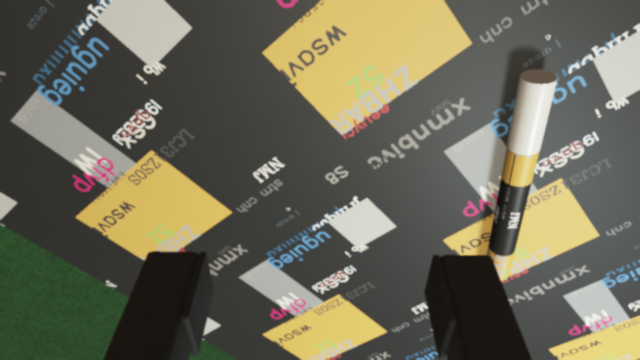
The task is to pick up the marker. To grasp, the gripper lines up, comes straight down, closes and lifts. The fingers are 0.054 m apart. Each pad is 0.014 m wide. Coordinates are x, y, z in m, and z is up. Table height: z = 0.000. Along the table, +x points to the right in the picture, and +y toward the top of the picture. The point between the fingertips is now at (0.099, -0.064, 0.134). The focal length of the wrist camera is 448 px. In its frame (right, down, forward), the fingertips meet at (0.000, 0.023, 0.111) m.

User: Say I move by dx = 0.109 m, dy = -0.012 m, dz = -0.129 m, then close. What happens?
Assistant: It's held firmly, and lifts cleanly.

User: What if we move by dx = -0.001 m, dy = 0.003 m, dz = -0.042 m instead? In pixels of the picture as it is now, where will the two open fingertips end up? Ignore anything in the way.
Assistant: (232, 161) and (402, 163)
